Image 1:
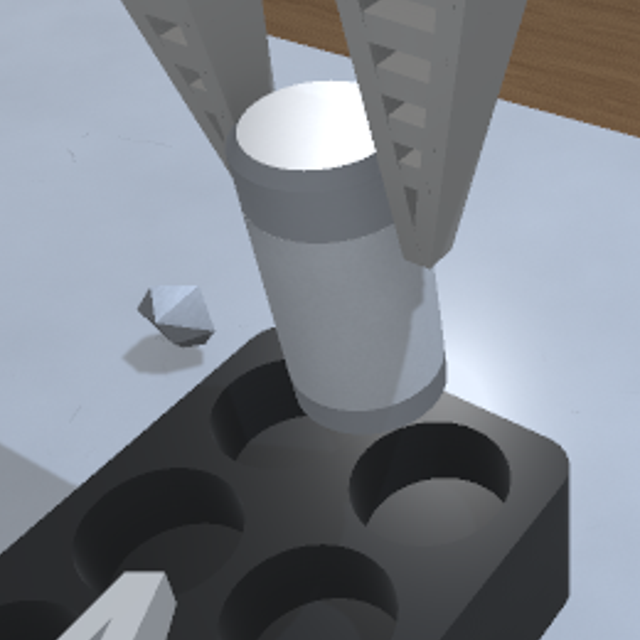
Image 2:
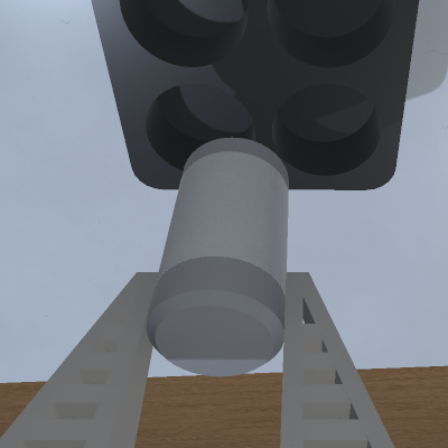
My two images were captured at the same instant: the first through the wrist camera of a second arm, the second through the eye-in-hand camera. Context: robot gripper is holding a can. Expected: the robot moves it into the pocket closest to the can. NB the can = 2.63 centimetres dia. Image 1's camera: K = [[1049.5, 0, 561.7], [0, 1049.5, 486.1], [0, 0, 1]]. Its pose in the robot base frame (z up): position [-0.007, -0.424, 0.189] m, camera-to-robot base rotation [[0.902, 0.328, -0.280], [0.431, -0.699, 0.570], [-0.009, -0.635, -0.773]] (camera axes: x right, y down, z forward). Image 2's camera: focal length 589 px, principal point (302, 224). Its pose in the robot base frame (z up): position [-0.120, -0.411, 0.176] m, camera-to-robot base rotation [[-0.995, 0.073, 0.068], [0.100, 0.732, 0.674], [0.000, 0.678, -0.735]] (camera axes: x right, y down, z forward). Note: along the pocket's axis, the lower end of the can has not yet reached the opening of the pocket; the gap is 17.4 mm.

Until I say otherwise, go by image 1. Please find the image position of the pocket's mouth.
(430, 480)

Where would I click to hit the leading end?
(373, 386)

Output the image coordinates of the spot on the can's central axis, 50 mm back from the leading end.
(319, 130)

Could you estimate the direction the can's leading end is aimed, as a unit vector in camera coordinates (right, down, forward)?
[0.01, 0.63, 0.77]

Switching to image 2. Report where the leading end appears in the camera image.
(236, 176)

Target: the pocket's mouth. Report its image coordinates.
(200, 132)

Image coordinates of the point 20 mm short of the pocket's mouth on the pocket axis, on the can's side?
(190, 177)

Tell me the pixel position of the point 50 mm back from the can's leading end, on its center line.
(215, 338)

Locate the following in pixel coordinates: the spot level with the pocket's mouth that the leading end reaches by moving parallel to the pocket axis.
(242, 137)

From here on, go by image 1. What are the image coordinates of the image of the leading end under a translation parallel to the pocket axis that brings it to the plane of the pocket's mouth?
(387, 452)

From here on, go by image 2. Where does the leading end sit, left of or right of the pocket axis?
Right

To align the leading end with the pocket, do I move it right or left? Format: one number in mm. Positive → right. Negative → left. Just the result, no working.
-11.2
